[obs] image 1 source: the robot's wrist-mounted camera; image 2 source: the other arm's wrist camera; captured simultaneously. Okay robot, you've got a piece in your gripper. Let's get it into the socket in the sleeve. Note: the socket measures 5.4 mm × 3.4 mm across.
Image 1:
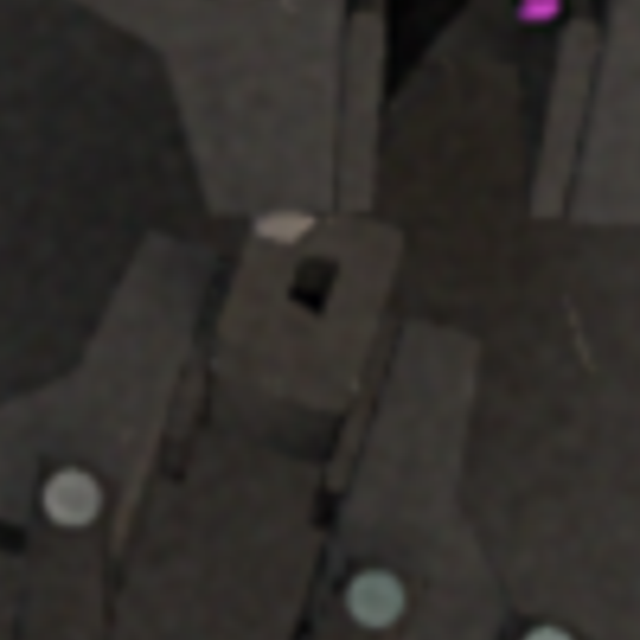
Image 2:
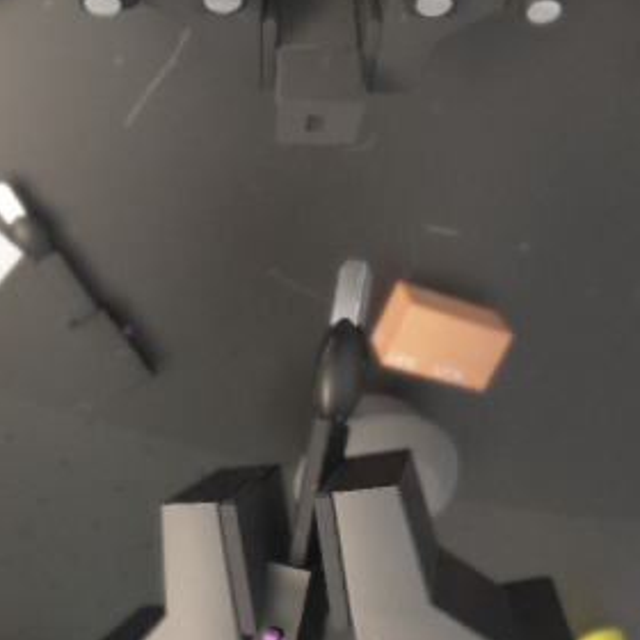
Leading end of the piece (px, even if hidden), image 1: (266, 215)
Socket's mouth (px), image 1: (312, 282)
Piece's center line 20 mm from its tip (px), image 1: (352, 103)
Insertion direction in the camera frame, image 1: [-0.11, 0.24, 0.96]
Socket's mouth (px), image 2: (318, 123)
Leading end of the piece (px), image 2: (358, 263)
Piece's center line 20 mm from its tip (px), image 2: (332, 418)
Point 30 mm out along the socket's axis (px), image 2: (324, 327)
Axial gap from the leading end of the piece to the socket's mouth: 22.7 mm
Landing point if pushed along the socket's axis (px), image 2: (350, 105)
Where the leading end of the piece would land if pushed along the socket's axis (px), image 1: (242, 330)
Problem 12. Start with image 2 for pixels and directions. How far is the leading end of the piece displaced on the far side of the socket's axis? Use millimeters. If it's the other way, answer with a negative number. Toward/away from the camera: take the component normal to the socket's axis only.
-5.4
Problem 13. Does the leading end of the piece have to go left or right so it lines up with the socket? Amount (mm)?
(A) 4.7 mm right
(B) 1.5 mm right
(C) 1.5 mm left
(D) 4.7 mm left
D
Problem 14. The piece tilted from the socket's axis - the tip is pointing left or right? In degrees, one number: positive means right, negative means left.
11
